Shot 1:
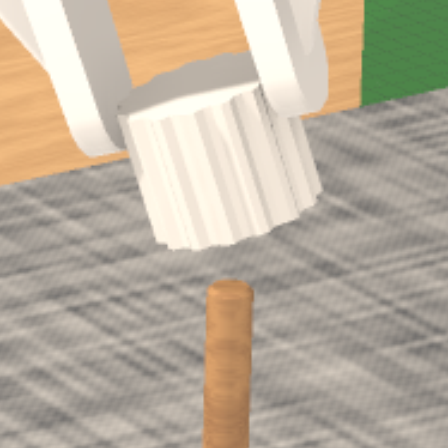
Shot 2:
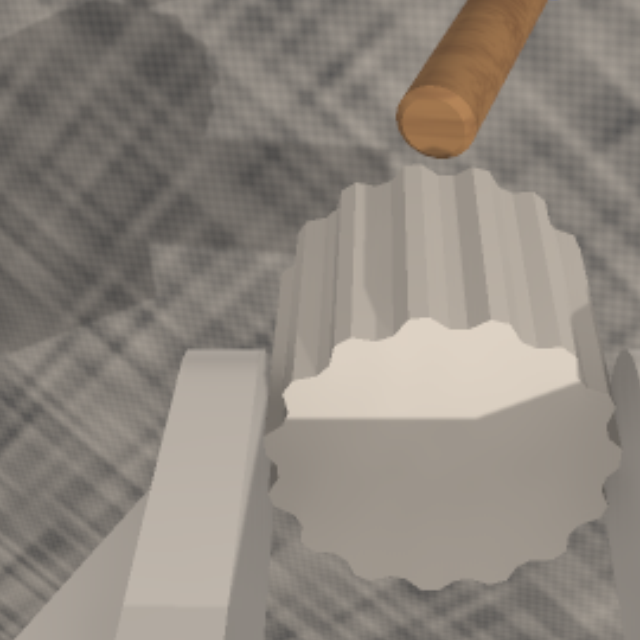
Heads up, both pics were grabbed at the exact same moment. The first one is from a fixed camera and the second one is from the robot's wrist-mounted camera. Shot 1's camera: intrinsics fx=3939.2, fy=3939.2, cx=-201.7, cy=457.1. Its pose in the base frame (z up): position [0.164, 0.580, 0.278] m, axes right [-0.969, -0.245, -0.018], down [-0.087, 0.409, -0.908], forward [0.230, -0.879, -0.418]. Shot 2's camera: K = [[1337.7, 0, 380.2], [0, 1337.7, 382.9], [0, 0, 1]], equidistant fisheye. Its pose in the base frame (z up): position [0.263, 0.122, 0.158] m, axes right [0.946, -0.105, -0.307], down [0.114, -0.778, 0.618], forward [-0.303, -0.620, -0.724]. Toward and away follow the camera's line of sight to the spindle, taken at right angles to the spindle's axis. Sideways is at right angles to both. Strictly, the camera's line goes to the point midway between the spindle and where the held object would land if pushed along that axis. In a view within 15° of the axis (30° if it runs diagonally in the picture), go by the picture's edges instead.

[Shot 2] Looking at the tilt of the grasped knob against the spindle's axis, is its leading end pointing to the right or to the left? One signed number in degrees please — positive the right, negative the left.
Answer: -15.5

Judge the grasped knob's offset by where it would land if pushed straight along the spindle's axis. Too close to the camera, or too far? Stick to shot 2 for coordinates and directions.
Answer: Too far.

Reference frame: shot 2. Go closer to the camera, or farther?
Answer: Closer.

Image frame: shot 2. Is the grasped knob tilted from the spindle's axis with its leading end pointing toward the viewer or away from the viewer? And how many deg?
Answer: away, 9.5 deg

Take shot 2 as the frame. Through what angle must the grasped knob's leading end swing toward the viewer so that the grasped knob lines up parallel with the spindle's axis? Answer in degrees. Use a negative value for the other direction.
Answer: 9.5

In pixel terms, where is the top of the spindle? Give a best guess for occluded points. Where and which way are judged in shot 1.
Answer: [230, 285]

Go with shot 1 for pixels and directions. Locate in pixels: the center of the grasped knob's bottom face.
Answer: [238, 213]

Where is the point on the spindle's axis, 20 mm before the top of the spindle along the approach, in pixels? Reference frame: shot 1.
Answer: [234, 150]

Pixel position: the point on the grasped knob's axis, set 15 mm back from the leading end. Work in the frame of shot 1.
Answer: [208, 116]

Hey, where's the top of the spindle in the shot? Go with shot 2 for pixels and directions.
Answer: [433, 126]

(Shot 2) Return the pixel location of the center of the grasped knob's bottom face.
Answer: [434, 299]

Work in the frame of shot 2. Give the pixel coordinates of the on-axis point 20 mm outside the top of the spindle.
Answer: [349, 269]

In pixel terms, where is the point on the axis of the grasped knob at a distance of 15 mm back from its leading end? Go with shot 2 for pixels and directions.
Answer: [441, 420]

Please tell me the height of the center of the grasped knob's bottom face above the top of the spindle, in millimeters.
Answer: 6.1 mm

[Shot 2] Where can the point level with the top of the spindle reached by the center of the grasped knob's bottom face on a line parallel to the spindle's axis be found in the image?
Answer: [454, 257]

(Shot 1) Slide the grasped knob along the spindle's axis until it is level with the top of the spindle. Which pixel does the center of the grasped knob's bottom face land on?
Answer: [237, 253]
